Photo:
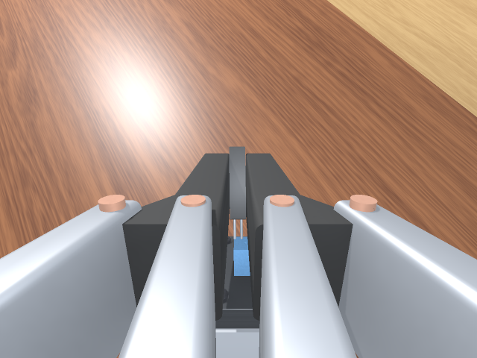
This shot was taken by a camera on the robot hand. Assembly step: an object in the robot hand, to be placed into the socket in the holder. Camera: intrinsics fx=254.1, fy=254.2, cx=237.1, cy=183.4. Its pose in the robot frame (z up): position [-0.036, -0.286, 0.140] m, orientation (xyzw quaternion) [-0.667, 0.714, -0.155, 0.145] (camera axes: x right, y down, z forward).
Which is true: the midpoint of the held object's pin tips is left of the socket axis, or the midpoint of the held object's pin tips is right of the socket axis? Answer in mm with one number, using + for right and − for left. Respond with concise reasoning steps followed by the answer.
Leading end at (238, 238), socket at (249, 243)
Gap along the axis ≈ 5.3 mm
Pushed straight in, it lands at (238, 250)
Its miss has a component of 11.2 px left
Scale that way ≈ 2.52 px/mm
Offset = 11.2 / 2.52 = 4.4 mm
So: -4.4
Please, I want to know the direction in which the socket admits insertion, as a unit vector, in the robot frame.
[-0.75, 0.05, -0.66]
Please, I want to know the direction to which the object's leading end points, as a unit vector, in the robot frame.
[-0.91, 0.05, -0.40]
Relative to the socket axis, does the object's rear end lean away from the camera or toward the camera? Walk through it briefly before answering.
If it were straight, the object would be seen about 61° from end-on
It's seen about 79° from end-on
Its rear end leans 79 - 61 = 18° away from the camera, so its leading end points toward the camera
So: Away
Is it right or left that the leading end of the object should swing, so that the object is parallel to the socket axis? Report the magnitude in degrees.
1 deg left
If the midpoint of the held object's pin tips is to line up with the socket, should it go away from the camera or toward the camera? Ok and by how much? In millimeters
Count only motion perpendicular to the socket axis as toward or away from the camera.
6.0 mm away
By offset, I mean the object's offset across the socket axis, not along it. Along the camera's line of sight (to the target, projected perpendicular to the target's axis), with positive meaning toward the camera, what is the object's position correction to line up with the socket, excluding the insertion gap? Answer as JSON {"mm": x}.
{"mm": -6.0}
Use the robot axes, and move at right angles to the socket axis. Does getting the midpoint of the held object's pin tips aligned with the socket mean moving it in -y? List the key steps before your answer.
Move right ≈ 4.5 mm, along [-0.09, -1.00, 0.02]
Move away from the camera ≈ 6.0 mm, along [0.66, -0.07, -0.75]
y: 4.5 × -1.0 + 6.0 × -0.07 = -4.9 mm
So: Yes
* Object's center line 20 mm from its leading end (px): (237, 186)
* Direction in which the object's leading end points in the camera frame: [0.01, 1.00, -0.01]
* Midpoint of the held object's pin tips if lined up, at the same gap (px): (249, 231)
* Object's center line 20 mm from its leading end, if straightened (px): (238, 188)
